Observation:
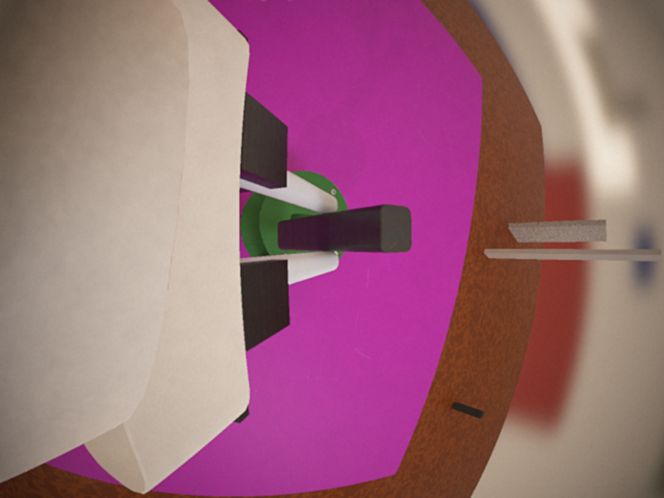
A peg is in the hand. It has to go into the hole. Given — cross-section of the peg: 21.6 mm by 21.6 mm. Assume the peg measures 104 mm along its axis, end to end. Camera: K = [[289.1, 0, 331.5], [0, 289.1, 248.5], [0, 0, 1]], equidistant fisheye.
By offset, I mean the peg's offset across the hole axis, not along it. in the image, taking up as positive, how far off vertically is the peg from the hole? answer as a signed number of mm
-5.7 mm

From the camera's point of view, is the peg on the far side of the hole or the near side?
The near side

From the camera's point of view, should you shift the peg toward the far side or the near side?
The far side

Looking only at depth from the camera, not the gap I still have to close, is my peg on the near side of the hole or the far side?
It's on the near side.
